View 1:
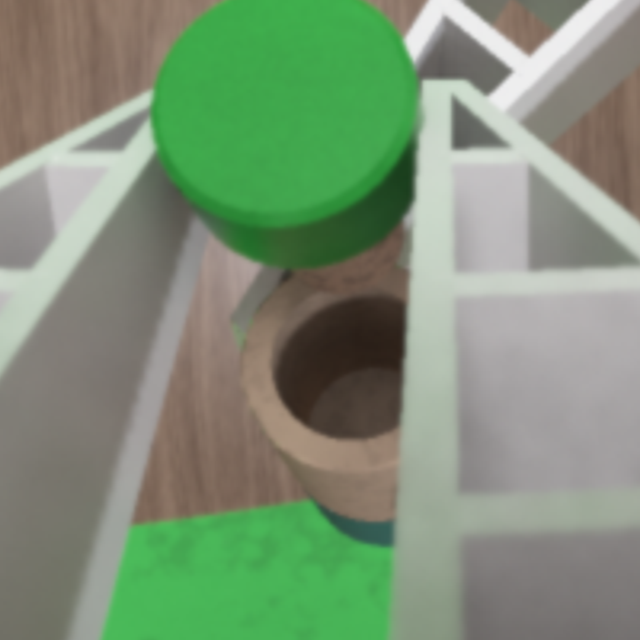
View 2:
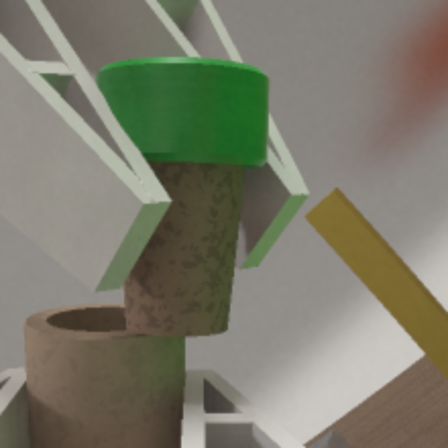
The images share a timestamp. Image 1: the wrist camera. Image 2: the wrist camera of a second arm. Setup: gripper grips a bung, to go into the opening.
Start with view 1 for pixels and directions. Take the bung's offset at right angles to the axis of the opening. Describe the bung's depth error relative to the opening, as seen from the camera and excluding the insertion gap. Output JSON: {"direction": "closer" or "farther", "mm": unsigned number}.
{"direction": "farther", "mm": 15.7}

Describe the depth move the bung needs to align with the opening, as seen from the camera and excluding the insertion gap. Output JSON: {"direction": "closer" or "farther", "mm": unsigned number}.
{"direction": "closer", "mm": 15.7}

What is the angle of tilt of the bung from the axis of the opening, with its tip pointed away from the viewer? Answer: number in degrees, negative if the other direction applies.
1

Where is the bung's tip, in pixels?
(342, 234)

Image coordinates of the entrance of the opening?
(352, 361)

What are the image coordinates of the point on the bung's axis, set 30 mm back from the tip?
(296, 132)

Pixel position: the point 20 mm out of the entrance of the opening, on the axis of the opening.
(336, 308)

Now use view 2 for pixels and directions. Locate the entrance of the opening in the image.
(104, 318)

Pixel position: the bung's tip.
(177, 328)

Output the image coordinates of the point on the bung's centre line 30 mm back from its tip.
(181, 128)

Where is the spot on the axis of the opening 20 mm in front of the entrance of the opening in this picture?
(102, 196)

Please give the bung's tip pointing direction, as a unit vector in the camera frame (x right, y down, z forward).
[-0.02, 0.99, 0.12]

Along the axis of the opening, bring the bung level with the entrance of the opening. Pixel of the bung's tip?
(177, 332)

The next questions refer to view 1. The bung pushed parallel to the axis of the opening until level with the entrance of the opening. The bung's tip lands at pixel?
(342, 236)
